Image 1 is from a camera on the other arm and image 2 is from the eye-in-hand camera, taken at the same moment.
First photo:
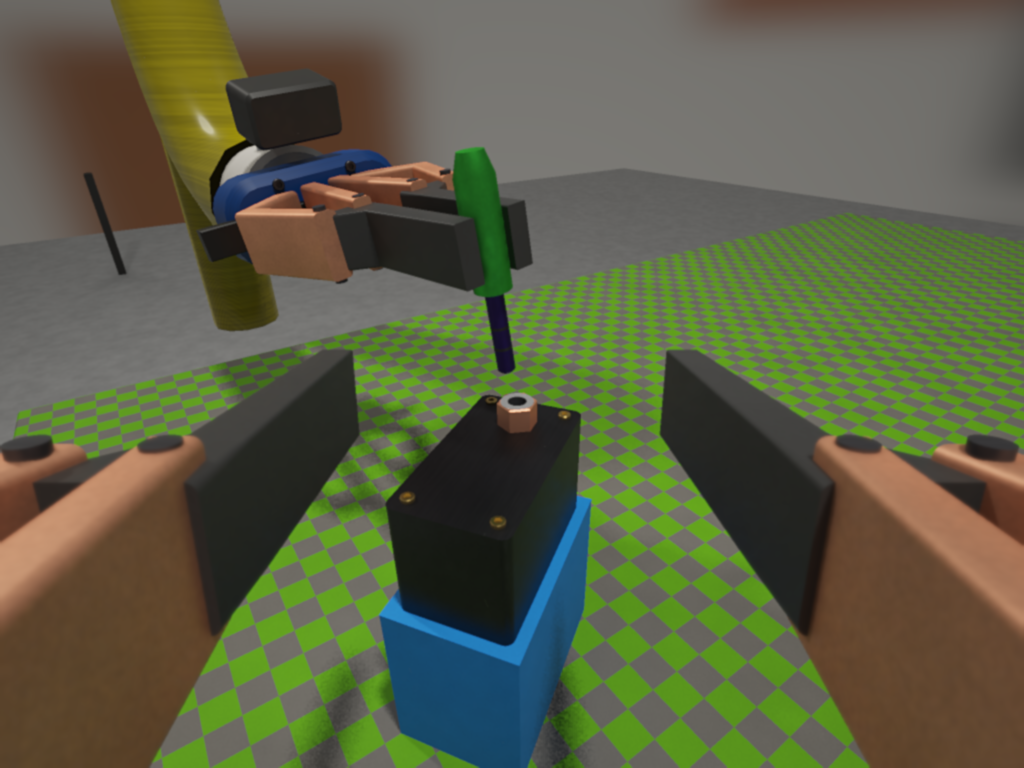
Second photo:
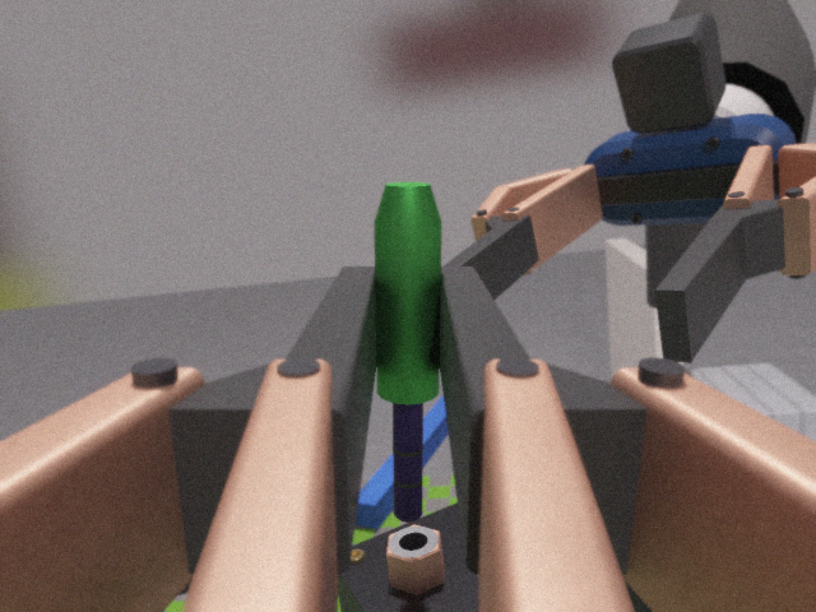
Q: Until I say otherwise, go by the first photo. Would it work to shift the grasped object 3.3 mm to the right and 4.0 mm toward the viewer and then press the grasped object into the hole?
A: Not yet. Swing the grasped object's back end 7° to the right and 2° away from the viewer, pivoting on its tip. Then make that move, and push it straight in.
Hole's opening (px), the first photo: (517, 401)
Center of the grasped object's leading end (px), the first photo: (507, 370)
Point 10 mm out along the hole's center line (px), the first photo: (516, 375)
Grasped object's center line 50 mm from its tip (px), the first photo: (482, 226)
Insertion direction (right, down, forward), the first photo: [0.02, 0.88, 0.48]
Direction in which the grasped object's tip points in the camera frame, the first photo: [0.14, 0.85, 0.50]
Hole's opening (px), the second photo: (413, 541)
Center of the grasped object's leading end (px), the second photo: (407, 516)
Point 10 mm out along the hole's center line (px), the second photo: (408, 503)
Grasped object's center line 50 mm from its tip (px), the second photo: (407, 296)
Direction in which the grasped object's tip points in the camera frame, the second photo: [0.00, 0.96, 0.29]
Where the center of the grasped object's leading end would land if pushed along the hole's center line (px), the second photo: (413, 555)
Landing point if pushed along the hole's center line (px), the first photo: (507, 395)

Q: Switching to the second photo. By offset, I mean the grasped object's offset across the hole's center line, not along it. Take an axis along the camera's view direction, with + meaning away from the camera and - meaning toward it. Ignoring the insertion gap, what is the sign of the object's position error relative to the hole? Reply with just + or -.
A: -

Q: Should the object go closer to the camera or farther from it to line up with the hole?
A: Farther
